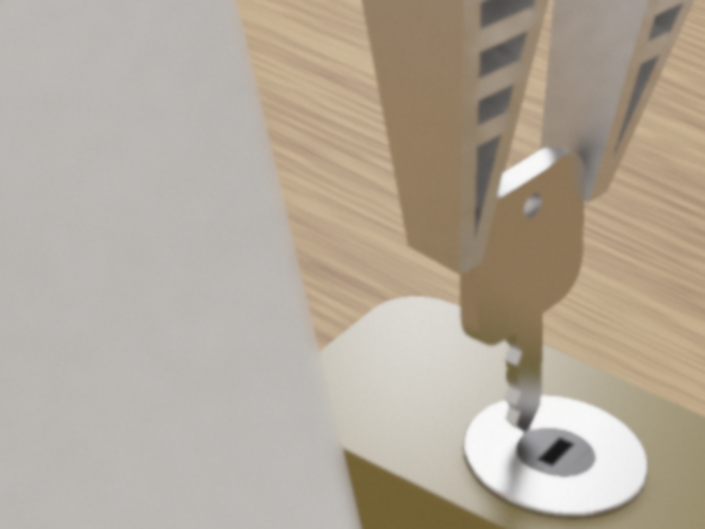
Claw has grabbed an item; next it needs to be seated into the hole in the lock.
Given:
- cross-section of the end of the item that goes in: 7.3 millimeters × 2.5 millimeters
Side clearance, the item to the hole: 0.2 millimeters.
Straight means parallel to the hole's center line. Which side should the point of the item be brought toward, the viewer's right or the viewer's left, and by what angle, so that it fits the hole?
The viewer's left, 8°
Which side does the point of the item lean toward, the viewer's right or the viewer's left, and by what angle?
The viewer's right, 8°
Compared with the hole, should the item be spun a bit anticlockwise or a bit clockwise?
anticlockwise
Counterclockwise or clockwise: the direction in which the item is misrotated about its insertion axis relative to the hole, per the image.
clockwise
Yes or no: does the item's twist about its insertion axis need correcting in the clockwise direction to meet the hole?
No
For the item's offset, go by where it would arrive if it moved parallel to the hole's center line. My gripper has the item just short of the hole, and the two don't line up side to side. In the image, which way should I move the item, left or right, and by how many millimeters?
Right, 6.1 mm
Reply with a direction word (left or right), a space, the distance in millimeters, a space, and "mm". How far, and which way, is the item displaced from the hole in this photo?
left 6.1 mm
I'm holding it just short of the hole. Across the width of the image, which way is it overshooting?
To the left.
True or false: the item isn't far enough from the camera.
False
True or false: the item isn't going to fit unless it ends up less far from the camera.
True
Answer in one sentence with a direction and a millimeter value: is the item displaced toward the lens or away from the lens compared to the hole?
It is displaced 2.8 mm away from the lens.
